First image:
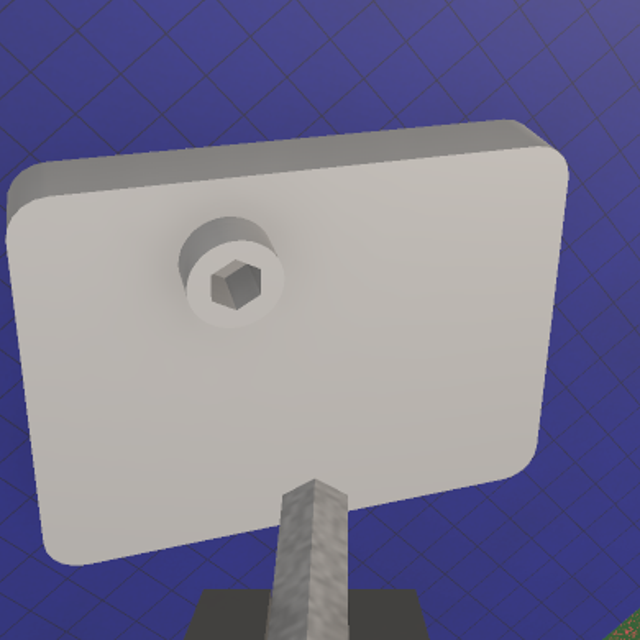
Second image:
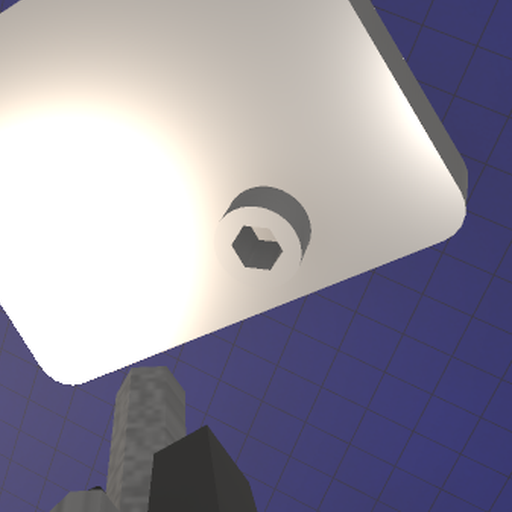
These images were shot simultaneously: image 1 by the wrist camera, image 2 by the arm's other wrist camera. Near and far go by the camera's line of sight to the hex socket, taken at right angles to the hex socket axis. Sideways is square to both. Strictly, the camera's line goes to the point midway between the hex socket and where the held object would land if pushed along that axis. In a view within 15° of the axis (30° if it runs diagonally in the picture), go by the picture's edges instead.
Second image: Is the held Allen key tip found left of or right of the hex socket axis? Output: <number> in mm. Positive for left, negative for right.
3.4
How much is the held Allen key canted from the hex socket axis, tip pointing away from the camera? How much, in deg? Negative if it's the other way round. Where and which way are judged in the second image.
10
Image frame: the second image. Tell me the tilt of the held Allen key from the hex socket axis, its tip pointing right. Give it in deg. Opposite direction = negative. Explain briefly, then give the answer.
Tip at (150, 390)
10 mm back along its center line: (148, 444)
If it were straight, that would be at (119, 444)
The difference has a component of 25.0 px right
At about 9.05 px/mm, that's 25.0 / 9.05 = 2.8 mm
Its back end leans asin(2.8 / 10) = 16° that way, so its tip points left
Final answer: -16
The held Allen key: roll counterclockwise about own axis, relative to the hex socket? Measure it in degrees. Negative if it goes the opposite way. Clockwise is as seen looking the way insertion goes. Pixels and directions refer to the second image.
0
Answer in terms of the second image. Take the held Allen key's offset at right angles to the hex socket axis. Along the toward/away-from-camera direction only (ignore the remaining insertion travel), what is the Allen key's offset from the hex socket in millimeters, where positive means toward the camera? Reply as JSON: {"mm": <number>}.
{"mm": 1.9}
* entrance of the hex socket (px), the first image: (236, 285)
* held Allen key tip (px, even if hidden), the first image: (315, 508)
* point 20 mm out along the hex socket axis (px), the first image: (265, 358)
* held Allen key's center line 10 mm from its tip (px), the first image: (312, 567)
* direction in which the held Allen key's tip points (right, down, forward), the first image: [0.00, -0.25, 0.97]
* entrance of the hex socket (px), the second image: (256, 248)
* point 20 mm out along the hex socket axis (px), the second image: (223, 311)
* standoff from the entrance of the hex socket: 44.5 mm
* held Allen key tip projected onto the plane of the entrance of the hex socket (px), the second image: (243, 228)
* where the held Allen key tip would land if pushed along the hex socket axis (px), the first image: (238, 307)
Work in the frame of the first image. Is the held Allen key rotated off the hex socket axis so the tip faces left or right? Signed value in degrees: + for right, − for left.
14
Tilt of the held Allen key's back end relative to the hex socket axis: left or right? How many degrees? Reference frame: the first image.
14° left
